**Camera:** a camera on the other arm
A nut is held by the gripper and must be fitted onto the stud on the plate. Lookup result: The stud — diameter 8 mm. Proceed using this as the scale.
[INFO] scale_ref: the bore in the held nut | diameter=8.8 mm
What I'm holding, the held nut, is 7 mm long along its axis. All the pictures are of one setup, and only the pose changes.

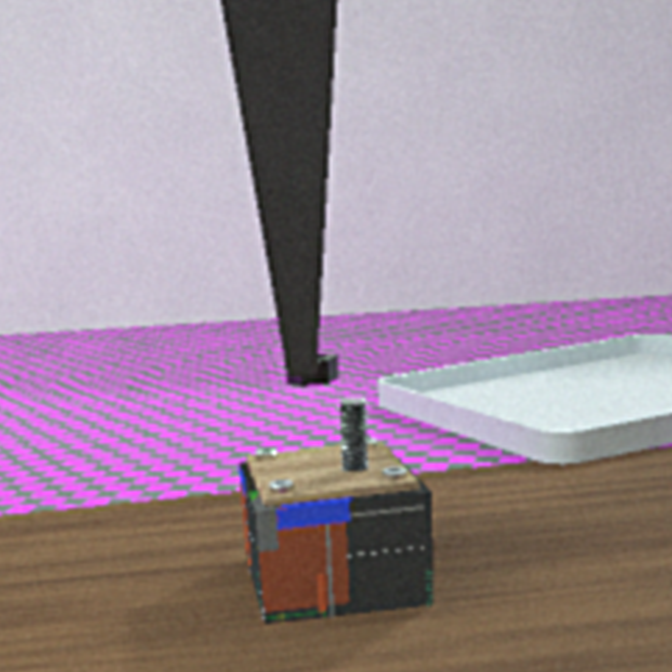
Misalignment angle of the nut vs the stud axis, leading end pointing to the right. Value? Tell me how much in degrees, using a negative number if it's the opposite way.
0
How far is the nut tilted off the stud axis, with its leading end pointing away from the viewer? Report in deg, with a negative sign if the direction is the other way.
0
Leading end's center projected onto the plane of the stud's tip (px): [313, 403]

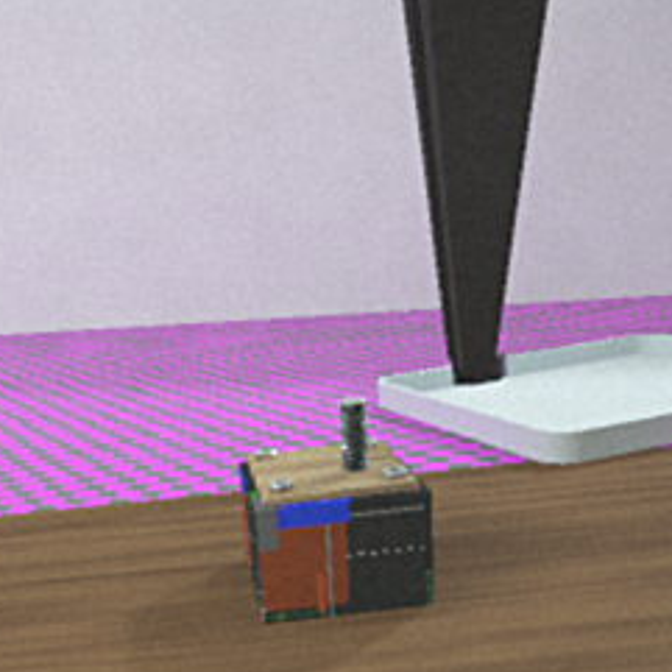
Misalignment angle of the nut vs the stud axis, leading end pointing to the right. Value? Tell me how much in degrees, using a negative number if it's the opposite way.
+5
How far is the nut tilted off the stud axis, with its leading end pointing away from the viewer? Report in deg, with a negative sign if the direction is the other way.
-2
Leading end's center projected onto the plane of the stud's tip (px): [480, 389]

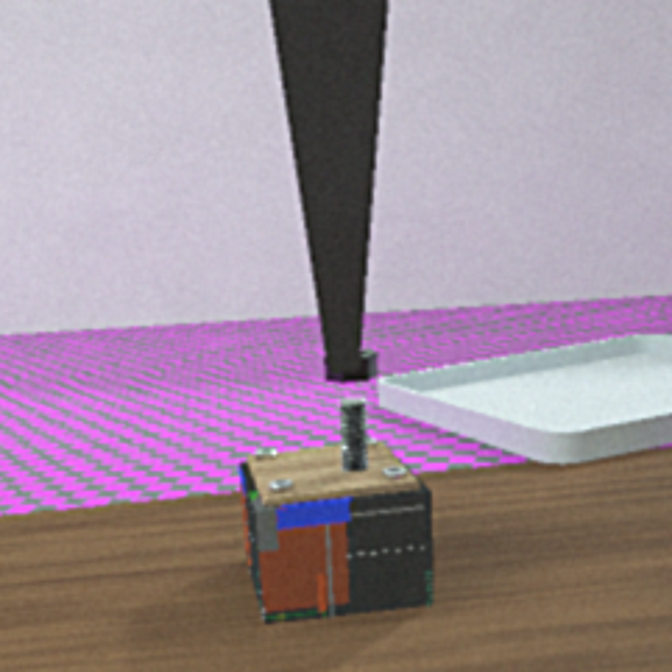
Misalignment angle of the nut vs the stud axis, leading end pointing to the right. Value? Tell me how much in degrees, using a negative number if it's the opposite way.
0
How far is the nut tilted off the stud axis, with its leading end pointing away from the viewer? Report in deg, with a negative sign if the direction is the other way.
0
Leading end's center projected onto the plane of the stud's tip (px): [352, 399]
